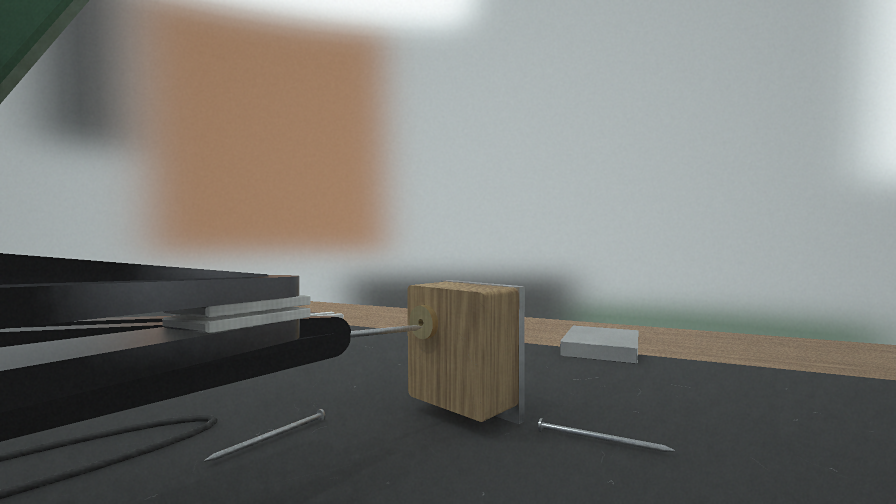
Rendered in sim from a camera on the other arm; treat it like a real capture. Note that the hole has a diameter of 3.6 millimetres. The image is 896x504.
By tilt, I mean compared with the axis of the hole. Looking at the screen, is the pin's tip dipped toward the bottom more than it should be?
Yes
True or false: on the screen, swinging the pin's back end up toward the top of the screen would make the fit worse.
True
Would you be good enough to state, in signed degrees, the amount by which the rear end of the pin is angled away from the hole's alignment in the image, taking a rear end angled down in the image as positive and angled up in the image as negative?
-4°
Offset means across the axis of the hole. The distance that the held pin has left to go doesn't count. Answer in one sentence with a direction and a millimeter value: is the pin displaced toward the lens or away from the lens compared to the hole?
It is displaced 7.3 mm toward the lens.
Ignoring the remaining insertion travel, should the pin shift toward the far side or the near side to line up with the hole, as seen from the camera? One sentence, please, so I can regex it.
It should shift toward the far side.
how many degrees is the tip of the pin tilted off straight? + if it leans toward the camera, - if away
+2°
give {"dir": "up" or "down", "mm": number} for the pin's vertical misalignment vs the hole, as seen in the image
{"dir": "down", "mm": 2.4}
